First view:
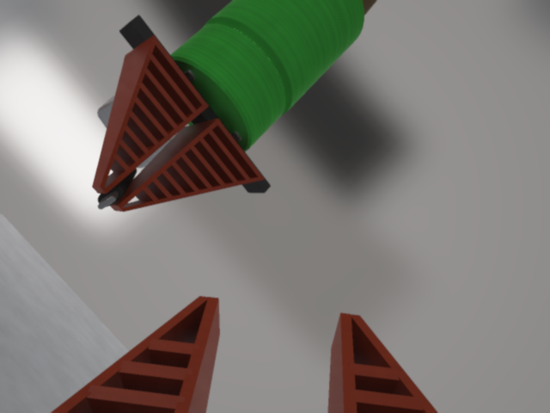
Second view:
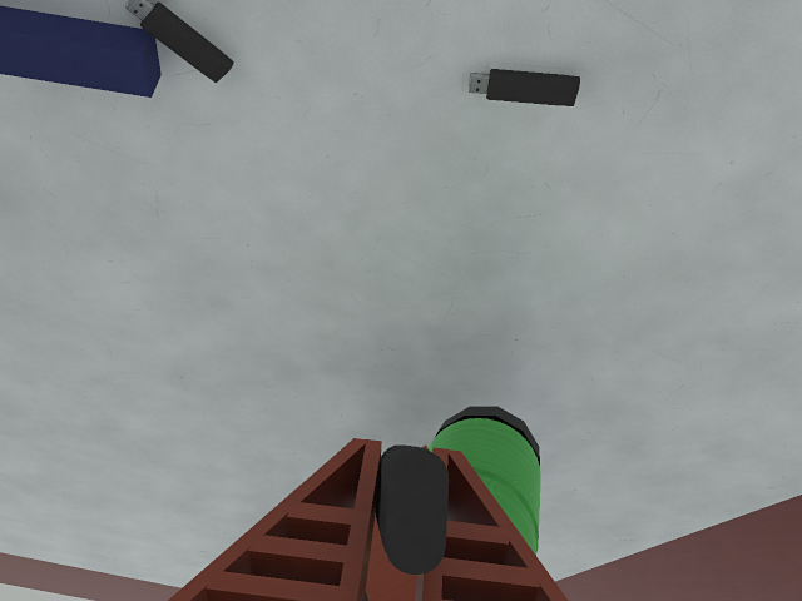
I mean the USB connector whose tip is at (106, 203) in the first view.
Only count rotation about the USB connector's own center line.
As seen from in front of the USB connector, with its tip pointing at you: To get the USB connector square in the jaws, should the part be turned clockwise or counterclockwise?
counterclockwise

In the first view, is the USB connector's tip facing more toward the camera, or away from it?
toward
